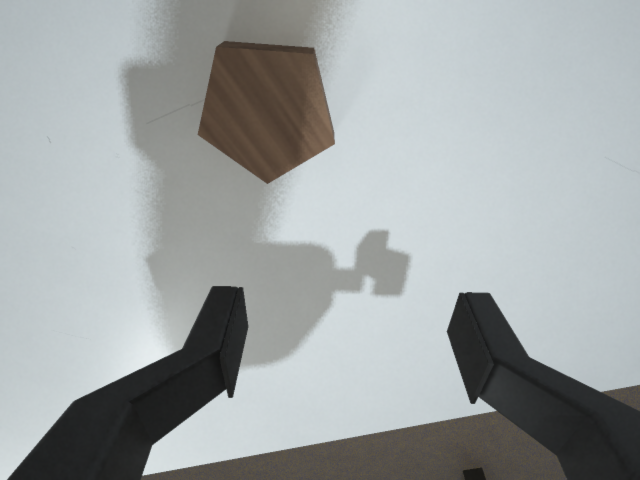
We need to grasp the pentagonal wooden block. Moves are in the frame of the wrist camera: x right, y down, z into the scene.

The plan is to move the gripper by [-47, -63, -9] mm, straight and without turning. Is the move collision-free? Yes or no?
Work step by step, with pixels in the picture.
Path of the gripper's tip: [349, 309] to [193, 101]
Height above the table: 79 mm to 49 mm
Nothing is in the way.
Answer: Yes

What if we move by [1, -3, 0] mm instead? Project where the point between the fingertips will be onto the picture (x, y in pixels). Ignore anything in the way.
[352, 299]

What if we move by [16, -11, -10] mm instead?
[407, 279]

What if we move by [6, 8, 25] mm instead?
[358, 318]

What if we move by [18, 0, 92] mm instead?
[367, 279]
